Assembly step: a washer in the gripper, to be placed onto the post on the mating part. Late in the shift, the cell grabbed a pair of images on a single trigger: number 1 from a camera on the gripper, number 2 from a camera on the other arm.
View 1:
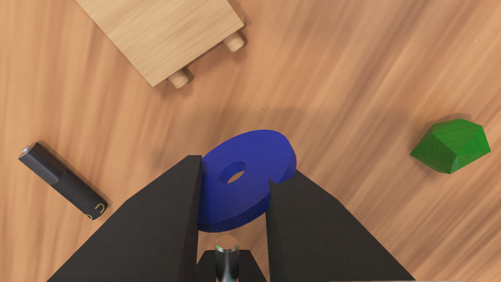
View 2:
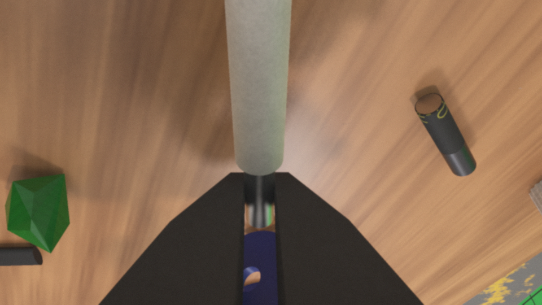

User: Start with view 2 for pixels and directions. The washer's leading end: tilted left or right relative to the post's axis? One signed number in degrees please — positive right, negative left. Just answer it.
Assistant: -29
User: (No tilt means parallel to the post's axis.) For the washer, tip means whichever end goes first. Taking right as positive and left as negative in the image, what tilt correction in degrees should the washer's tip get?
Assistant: 29°
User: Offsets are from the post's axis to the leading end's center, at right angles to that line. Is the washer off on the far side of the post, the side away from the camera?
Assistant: No
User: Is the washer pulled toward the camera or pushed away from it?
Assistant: pulled
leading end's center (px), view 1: (239, 181)
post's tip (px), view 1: (227, 241)
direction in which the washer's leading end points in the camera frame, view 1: [0.47, 0.74, 0.49]
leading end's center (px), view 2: (248, 279)
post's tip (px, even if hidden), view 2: (259, 218)
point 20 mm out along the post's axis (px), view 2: (259, 249)
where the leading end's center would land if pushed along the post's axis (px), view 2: (246, 229)
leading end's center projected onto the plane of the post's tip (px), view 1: (238, 250)
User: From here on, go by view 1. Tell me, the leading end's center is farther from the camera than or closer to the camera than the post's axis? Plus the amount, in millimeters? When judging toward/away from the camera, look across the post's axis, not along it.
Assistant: closer, 4.4 mm
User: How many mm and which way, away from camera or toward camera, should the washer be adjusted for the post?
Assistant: 4.4 mm away from the camera.
